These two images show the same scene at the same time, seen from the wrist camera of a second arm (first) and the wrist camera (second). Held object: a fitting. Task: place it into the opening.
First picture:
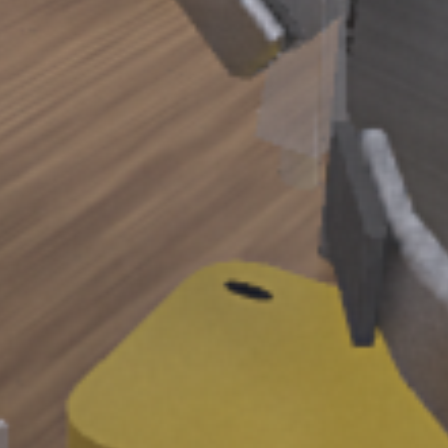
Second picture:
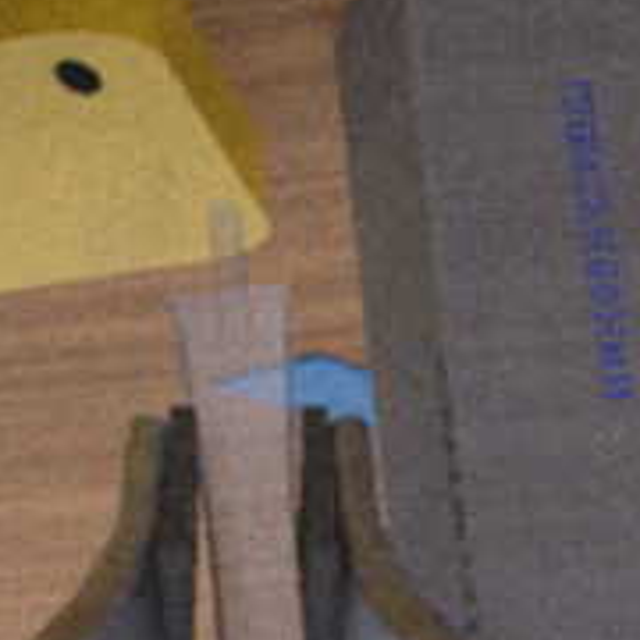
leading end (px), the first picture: [297, 183]
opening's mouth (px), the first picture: [248, 290]
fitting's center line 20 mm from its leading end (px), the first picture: [306, 72]
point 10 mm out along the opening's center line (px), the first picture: [252, 238]
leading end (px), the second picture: [224, 212]
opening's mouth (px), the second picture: [78, 77]
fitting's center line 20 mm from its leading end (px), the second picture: [244, 430]
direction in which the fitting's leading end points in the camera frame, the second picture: [-0.09, -0.97, 0.25]
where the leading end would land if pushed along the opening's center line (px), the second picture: [210, 63]
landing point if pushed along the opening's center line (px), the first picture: [290, 258]

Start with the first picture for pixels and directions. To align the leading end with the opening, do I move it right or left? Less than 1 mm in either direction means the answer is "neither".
left

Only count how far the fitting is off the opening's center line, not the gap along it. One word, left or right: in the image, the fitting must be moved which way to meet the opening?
left

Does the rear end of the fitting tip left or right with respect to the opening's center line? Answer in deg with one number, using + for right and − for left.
0

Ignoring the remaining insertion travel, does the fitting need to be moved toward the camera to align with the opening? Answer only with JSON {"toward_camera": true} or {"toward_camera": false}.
{"toward_camera": true}

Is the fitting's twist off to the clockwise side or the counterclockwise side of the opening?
clockwise

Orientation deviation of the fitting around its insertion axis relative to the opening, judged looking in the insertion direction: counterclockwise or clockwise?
clockwise

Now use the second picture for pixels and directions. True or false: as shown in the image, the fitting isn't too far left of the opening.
True

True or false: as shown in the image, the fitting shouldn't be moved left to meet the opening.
False
